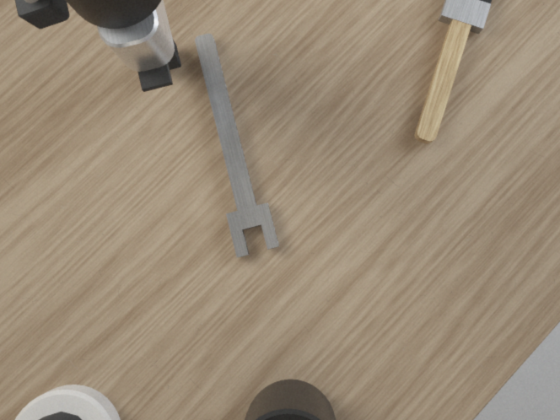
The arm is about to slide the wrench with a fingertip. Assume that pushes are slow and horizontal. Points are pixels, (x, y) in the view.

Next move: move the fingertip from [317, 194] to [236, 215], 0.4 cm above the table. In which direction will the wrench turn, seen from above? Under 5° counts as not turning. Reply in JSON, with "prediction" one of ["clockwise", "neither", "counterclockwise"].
{"prediction": "clockwise"}
